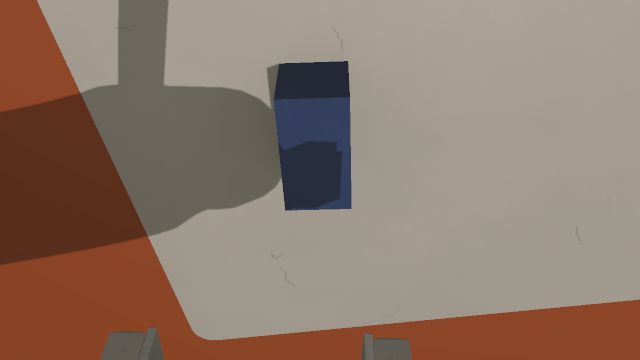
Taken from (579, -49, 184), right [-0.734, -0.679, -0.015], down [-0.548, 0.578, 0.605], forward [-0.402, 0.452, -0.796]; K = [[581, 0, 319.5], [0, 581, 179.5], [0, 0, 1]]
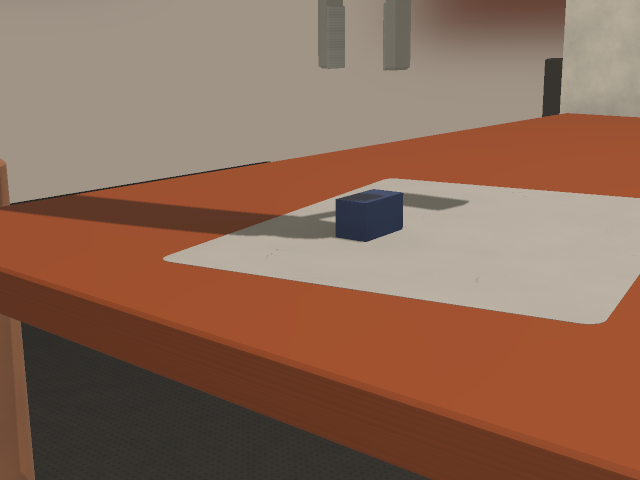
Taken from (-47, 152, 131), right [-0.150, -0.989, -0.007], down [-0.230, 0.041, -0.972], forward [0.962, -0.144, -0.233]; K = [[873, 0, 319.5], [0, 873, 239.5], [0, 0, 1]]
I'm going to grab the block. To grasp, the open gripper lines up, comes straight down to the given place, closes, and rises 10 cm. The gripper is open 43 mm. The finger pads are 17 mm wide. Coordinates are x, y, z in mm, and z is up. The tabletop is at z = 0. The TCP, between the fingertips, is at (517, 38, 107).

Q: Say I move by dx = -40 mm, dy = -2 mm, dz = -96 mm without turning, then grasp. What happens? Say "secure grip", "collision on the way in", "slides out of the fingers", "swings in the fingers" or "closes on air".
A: collision on the way in

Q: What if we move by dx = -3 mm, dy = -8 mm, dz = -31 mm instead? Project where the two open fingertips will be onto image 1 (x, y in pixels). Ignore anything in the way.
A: (218, 240) and (386, 244)
